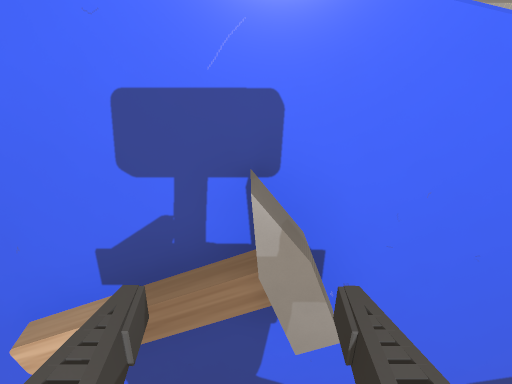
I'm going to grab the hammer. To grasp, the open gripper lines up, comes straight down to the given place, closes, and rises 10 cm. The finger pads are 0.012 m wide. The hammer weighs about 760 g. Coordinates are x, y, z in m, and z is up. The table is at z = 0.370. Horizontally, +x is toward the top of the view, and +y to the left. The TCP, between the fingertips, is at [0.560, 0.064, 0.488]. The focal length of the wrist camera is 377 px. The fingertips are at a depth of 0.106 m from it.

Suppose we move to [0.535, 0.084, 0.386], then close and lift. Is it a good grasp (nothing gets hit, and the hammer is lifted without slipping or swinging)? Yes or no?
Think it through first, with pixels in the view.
Open fingertips: [160, 205] and [257, 206]
Their height above the table: 0.016 m
Way in: a finger hits the hammer at [258, 210].
Answer: No
